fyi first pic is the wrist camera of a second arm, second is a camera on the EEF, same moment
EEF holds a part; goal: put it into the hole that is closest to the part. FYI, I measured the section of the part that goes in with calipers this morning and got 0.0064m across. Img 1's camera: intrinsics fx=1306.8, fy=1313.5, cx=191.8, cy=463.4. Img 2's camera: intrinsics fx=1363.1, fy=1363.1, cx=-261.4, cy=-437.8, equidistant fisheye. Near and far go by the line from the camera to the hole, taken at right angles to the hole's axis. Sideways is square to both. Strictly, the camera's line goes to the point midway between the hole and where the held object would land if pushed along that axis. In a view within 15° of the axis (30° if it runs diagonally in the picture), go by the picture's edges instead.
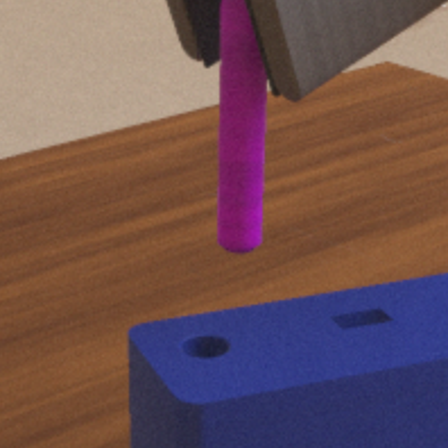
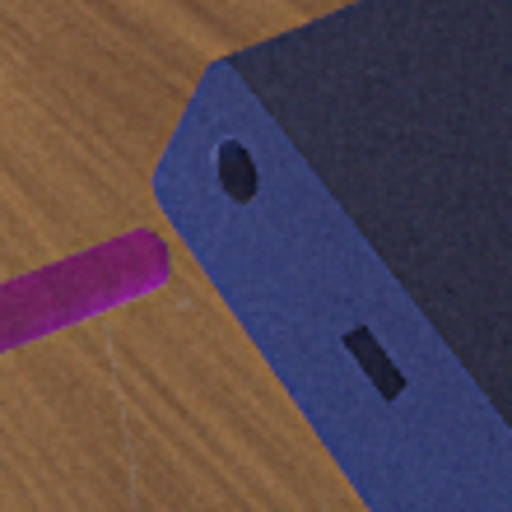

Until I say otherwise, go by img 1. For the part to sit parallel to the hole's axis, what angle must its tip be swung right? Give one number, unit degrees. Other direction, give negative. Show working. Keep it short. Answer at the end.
Tip at (238, 247)
30 mm back along its center line: (244, 32)
If it were straight, that would be at (244, 32)
The difference has a component of 0.0 px right
At about 7.63 px/mm, that's 0.0 / 7.63 = 0.0 mm
Its back end leans asin(0.0 / 30) = 0° that way
So: 0
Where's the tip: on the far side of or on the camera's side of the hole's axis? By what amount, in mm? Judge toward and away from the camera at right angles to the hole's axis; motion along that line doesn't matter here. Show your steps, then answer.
Img 1: tip at (238, 247), hole at (205, 345)
Img 2: tip at (157, 253), hole at (234, 171)
Let g be the gap along the axis, d the offset away from img 1's camera, and s the offset to the right in img 1
s ≈ 4.6 mm
In img 1 it looks 14.0 mm out along the axis: 0.89 g + 0.46 d - 0.01 s = 14.0
In img 2 it looks 9.8 mm out along the axis: 0.83 g - 0.55 d = 9.8
Solving: g = 14.0 mm, d = 3.4 mm
So: 3.4 mm to the far side
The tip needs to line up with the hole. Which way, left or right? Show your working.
Tip at (238, 247), hole at (205, 345)
Gap along the axis ≈ 14.0 mm
Pushed straight in, it lands at (236, 335)
Its miss has a component of 31.0 px right
Scale that way ≈ 6.76 px/mm
Offset = 31.0 / 6.76 = 4.6 mm
So: Left
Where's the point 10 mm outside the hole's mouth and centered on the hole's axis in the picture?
(205, 282)
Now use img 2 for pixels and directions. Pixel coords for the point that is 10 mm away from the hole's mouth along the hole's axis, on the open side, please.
(157, 204)
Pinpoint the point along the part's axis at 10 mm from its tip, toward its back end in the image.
(70, 290)
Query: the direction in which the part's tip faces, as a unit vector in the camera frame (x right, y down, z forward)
[0.93, -0.12, 0.34]
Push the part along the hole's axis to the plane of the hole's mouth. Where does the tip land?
(268, 203)
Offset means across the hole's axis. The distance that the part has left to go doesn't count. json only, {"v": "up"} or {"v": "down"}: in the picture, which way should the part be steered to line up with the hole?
{"v": "up"}
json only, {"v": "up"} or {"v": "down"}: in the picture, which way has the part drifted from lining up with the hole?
{"v": "down"}
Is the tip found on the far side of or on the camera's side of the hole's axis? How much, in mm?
3.4 mm to the camera's side
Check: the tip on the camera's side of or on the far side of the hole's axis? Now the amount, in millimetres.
3.4 mm to the camera's side
